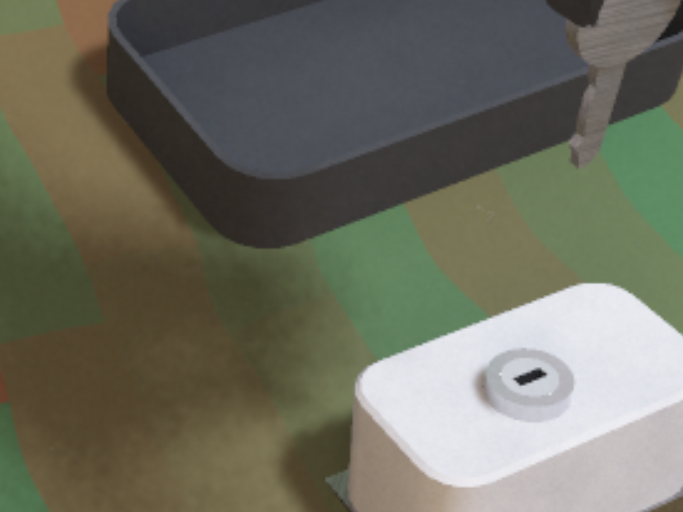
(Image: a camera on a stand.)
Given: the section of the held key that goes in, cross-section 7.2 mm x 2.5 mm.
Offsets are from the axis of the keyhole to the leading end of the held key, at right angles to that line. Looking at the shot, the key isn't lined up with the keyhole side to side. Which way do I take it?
Left
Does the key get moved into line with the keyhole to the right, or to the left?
left
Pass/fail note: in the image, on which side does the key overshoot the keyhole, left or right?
Right
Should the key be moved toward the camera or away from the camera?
away from the camera
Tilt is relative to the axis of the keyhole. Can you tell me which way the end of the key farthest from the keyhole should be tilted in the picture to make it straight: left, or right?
Left
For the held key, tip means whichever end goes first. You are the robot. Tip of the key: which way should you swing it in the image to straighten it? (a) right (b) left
a
